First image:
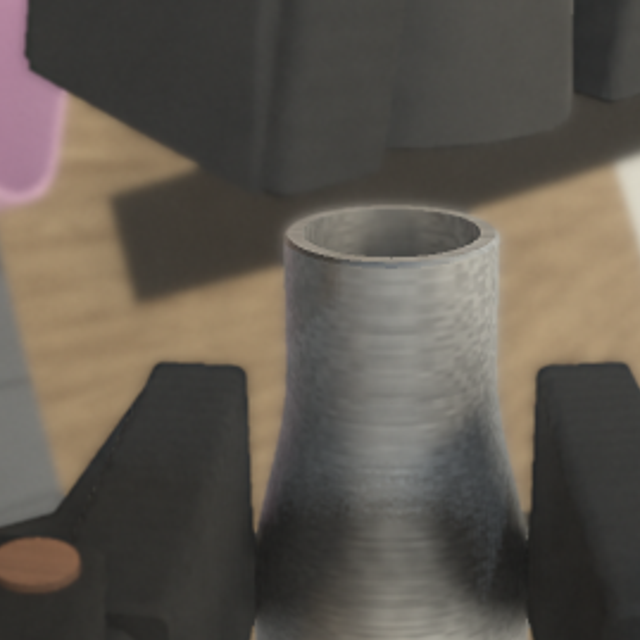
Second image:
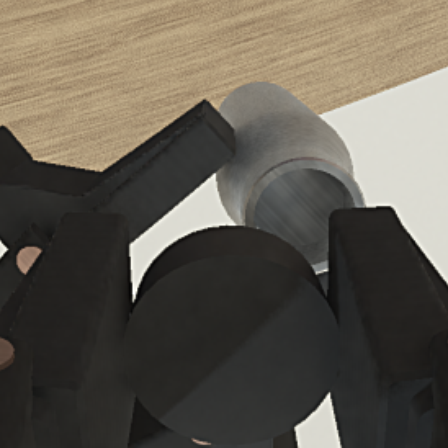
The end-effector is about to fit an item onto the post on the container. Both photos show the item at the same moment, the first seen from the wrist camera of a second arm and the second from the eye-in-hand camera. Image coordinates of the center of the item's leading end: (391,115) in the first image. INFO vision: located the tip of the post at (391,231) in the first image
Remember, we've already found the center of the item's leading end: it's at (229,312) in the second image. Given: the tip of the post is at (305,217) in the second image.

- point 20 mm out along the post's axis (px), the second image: (326,261)
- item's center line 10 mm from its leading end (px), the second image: (231,344)
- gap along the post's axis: 11.1 mm
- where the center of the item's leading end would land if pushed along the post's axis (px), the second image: (228,284)
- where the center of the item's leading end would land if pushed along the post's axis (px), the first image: (391,288)
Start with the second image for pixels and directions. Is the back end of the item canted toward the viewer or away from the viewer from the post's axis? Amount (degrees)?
0 degrees
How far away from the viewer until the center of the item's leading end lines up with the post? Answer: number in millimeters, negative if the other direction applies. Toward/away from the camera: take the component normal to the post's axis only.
-6.3
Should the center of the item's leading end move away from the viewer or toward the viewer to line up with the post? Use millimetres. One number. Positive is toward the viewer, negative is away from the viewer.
6.3
